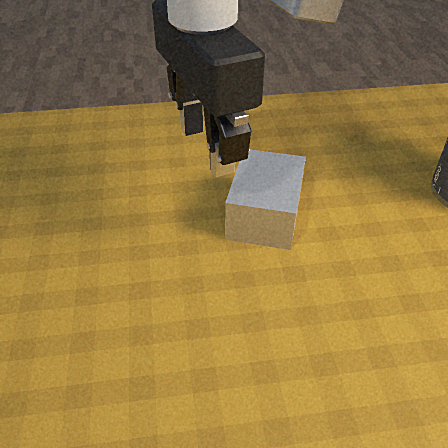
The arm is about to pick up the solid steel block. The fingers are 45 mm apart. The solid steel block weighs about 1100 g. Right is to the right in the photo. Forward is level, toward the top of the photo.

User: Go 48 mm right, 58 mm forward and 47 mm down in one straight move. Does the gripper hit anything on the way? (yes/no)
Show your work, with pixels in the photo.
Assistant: Path of the gripper's tip: (206, 149) to (264, 155)
Height above the table: 73 mm to 26 mm
After 65 mm, a finger hits the solid steel block at (272, 167).
Answer: yes
